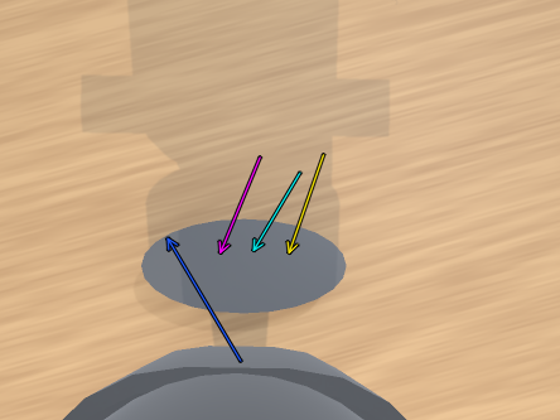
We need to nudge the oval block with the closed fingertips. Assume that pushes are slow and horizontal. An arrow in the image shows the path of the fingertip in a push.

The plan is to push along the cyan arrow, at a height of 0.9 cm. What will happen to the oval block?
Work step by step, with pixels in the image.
The push goes from (299, 172) to (253, 250).
In the image, it goes mostly down.
The center of mass is at (243, 268).
The push's line passes through the center of mass.
Pushing down, through the center of mass, slides it with almost no turn.
Answer: It slides along with almost no turn.
